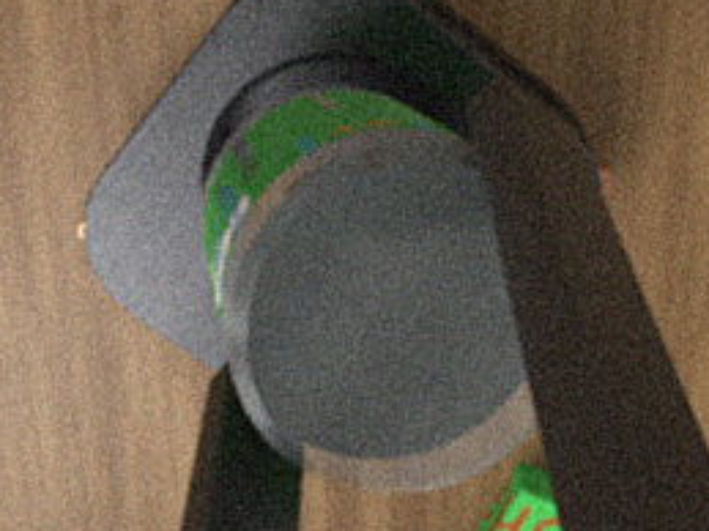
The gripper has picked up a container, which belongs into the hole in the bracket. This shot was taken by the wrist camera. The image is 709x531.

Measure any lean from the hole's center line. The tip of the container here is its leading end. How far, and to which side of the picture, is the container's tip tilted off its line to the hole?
13° to the left
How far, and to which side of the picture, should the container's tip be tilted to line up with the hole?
13° to the right
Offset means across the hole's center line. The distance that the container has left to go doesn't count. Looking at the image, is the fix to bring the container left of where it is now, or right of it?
The fix is to bring it right.
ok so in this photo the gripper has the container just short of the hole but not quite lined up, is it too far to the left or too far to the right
too far to the left
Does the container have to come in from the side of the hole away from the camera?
Yes
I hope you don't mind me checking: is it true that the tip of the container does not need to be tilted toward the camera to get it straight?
No
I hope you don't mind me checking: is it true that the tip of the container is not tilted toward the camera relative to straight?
Yes
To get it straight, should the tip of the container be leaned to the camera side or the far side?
Lean it 16° to the camera side.
